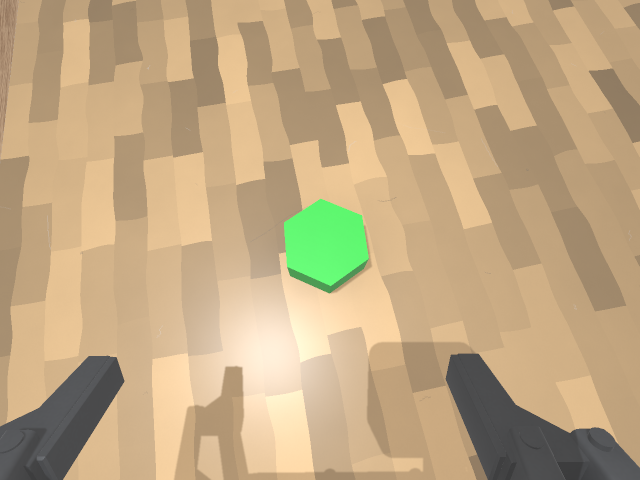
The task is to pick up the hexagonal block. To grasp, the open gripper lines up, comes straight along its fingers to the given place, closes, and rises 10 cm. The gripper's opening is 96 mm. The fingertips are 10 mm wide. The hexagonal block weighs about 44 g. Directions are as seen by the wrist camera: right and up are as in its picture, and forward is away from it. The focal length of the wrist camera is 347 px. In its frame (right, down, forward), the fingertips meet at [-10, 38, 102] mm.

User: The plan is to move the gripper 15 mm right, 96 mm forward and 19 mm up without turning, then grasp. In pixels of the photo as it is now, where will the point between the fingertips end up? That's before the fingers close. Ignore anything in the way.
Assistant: [328, 272]

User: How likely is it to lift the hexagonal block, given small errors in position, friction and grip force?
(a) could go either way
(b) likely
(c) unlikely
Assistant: c

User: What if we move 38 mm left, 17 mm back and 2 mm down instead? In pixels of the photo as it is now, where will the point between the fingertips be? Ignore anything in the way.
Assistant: [121, 400]

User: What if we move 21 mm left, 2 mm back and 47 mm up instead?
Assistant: [211, 208]
